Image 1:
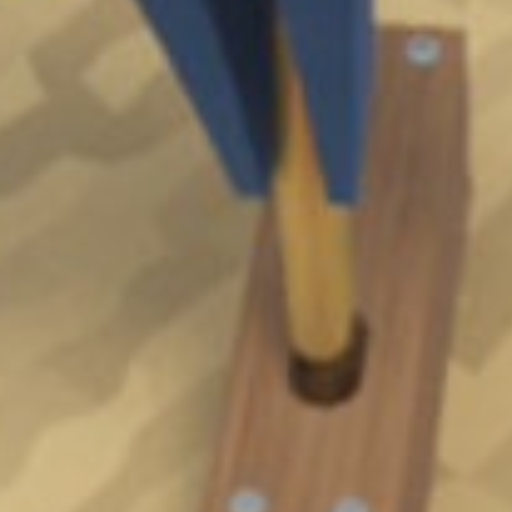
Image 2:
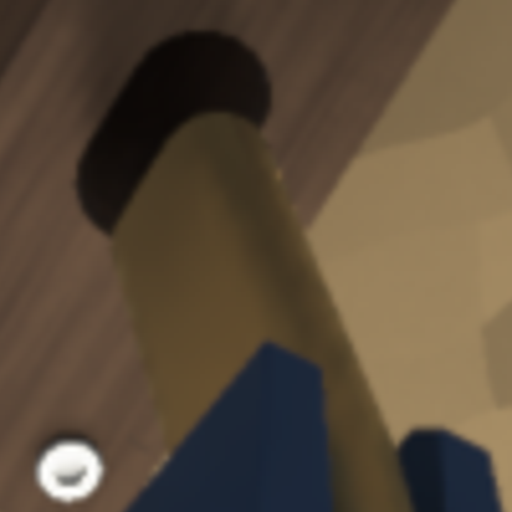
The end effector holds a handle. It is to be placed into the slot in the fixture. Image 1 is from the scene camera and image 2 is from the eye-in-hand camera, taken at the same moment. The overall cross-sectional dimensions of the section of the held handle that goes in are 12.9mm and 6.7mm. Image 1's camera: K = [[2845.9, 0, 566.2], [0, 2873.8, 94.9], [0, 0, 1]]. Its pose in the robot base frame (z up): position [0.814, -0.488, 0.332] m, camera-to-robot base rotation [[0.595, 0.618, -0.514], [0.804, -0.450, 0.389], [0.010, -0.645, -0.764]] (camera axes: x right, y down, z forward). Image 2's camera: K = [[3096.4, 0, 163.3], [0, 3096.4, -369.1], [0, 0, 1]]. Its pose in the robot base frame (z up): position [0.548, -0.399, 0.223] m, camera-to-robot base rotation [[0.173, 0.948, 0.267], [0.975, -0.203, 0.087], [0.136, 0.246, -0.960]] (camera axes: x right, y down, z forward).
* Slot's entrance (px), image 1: [328, 355]
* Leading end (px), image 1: [325, 334]
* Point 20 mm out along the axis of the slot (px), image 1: [319, 259]
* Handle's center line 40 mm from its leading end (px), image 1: [306, 126]
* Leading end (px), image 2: [180, 177]
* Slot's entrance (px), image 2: [173, 138]
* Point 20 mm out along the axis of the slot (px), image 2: [220, 275]
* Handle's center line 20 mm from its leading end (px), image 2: [231, 321]
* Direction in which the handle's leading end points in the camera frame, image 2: [-0.14, -0.24, 0.96]
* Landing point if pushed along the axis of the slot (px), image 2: [169, 144]
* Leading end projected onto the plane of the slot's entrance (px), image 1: [327, 358]
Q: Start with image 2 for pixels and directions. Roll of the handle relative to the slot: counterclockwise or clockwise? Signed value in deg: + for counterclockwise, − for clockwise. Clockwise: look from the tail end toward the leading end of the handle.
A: 0
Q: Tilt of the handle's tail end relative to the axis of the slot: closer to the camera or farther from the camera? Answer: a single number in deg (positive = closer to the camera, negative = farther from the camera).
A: 0
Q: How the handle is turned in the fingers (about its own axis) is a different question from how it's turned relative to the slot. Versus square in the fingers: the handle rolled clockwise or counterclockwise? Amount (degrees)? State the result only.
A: 0 degrees
